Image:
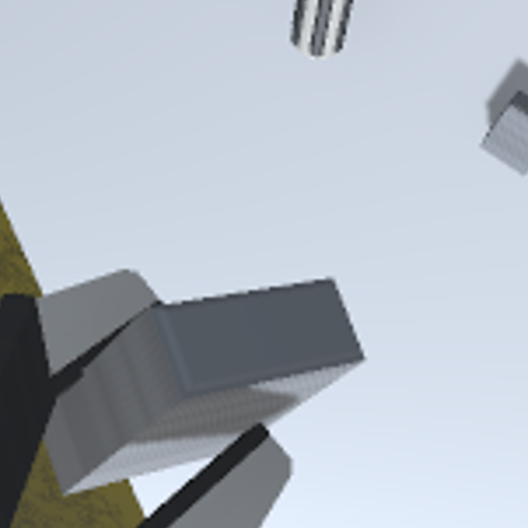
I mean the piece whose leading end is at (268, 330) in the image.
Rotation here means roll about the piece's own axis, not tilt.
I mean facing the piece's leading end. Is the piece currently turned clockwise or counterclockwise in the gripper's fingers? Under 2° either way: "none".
clockwise
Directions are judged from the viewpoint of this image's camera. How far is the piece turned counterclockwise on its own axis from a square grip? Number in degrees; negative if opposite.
-23
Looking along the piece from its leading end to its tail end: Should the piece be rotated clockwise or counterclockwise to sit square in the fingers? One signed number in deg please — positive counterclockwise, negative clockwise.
23
